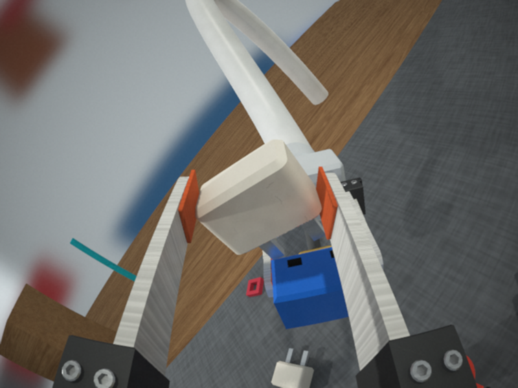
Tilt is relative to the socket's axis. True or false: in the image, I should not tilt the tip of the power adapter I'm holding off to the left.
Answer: False

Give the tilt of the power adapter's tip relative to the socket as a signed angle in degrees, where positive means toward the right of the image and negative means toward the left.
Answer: +20°

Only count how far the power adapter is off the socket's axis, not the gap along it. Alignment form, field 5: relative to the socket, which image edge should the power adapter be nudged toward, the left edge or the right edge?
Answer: Right edge

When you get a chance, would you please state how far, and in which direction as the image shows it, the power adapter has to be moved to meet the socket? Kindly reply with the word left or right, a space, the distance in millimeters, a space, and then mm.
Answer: right 6.7 mm
